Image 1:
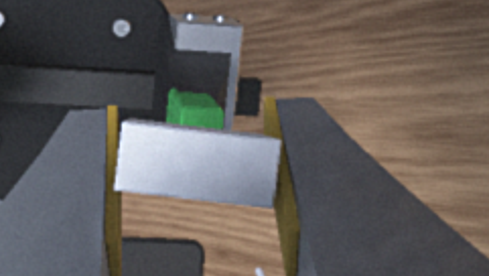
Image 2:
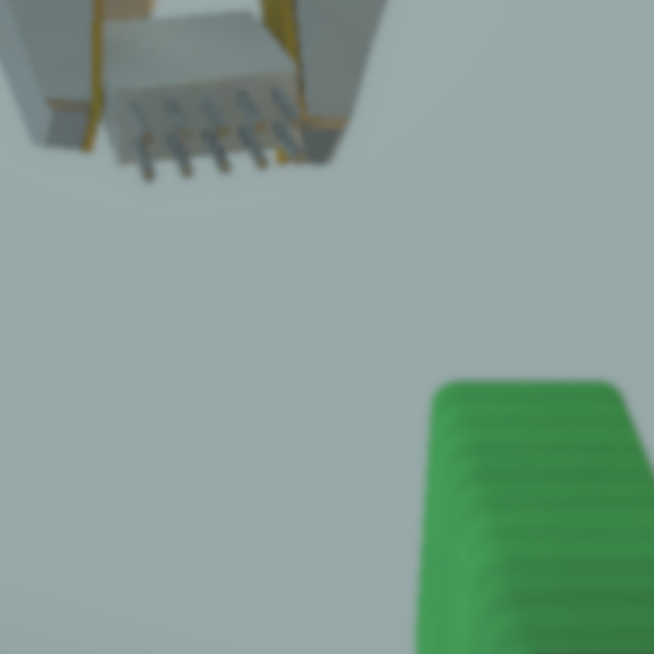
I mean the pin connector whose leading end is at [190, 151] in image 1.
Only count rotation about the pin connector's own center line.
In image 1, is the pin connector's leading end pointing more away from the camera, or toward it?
away
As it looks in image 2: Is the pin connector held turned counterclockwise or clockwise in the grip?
counterclockwise
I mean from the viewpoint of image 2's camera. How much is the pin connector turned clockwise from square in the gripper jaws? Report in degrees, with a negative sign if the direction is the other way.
-10
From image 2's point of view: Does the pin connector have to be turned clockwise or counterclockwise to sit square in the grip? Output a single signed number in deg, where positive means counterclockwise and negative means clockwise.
-10
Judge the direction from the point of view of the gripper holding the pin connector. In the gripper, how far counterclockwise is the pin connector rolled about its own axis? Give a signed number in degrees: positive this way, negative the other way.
-10
